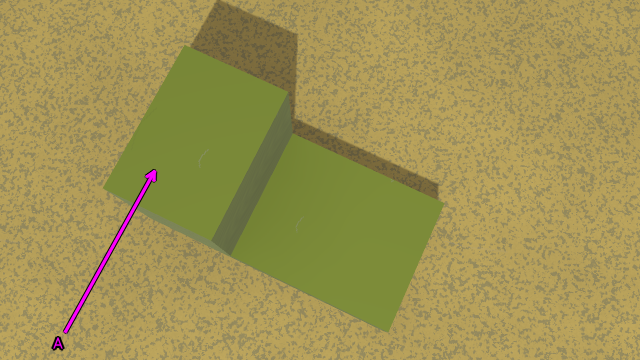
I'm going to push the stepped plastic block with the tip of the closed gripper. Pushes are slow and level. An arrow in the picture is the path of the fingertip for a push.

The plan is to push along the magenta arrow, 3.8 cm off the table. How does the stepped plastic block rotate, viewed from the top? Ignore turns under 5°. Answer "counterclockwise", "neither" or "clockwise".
clockwise
